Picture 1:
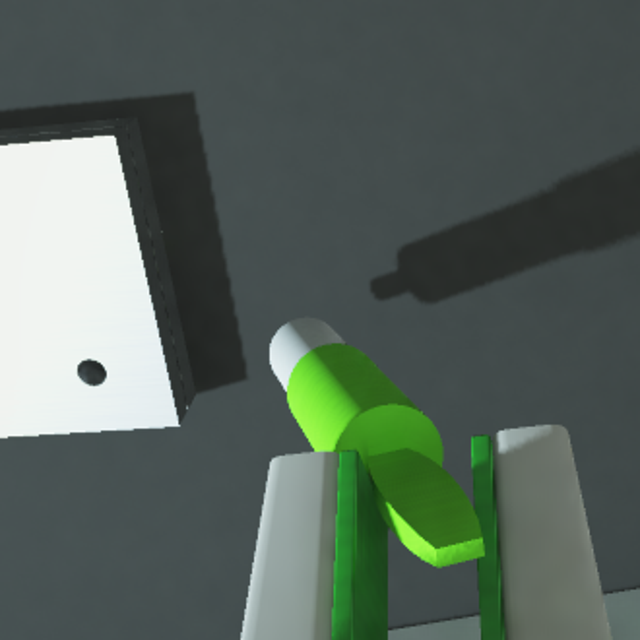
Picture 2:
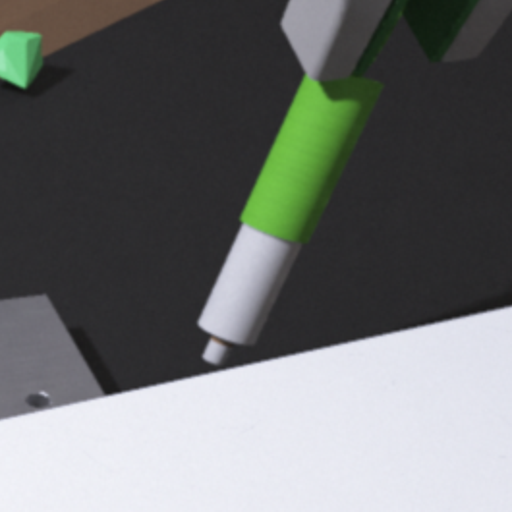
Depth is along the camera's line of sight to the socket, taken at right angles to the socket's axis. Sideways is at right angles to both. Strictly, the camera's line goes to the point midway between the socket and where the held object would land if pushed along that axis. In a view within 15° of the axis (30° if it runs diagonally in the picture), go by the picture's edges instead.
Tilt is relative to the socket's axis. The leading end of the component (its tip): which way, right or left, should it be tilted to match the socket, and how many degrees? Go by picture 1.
Right, 11°
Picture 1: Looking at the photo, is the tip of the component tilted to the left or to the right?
To the left.
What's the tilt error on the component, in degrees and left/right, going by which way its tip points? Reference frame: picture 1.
11° left
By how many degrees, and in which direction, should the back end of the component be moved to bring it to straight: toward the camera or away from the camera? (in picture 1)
21°, away from the camera
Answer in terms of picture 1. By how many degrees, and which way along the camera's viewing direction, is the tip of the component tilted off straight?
21° away from the camera
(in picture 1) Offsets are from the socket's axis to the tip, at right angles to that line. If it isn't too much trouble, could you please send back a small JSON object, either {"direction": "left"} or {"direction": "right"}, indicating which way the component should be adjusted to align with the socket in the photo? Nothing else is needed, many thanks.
{"direction": "left"}
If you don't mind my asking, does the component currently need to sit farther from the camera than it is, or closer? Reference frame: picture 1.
farther
